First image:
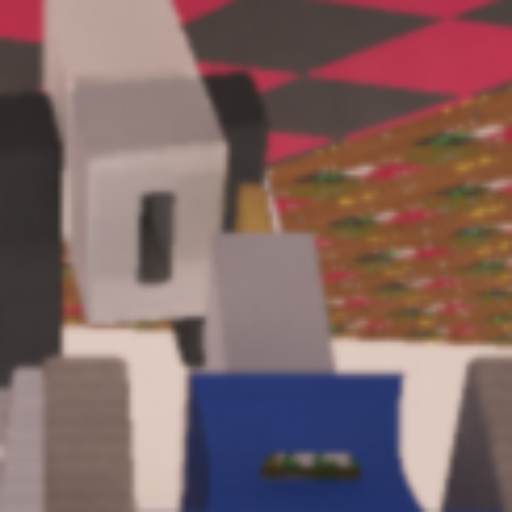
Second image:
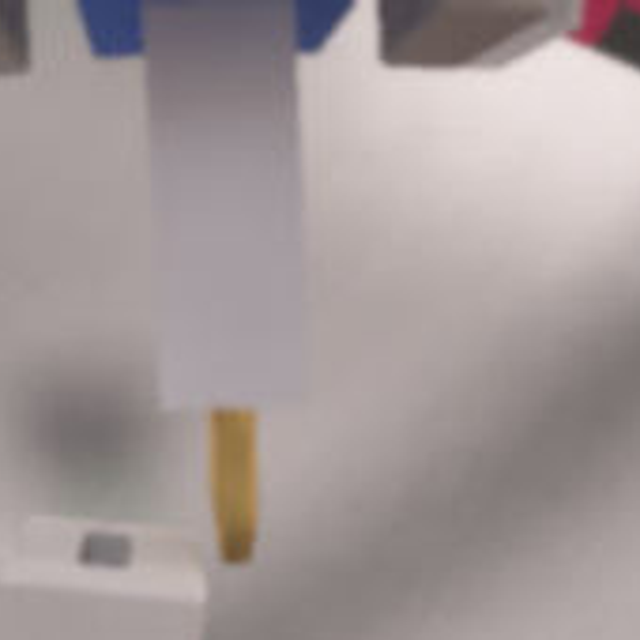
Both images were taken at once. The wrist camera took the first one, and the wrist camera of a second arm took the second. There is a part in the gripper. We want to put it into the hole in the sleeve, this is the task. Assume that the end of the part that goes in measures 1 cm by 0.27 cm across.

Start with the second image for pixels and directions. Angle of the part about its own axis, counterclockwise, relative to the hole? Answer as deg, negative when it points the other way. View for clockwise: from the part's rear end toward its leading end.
0

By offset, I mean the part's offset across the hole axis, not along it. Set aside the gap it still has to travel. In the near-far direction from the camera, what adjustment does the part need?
Move it nearer the camera.

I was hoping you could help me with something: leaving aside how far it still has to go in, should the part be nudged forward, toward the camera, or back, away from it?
forward

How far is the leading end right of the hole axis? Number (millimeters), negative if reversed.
8.0

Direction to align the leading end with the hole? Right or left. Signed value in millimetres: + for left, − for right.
8.0

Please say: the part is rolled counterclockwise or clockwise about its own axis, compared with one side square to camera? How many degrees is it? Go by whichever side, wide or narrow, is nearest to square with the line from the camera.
3° counterclockwise

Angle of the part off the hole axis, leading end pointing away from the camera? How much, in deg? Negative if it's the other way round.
2

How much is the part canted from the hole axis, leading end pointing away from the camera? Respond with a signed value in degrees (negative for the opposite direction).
2
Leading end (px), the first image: [247, 214]
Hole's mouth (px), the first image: [156, 239]
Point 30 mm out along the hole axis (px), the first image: [229, 469]
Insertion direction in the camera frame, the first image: [-0.14, -0.61, 0.78]
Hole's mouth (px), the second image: [106, 549]
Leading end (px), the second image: [233, 550]
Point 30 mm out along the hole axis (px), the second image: [152, 75]
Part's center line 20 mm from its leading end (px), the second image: [223, 240]
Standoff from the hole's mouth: 0.4 mm
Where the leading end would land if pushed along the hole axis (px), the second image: [232, 556]
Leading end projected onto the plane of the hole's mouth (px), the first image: [246, 212]
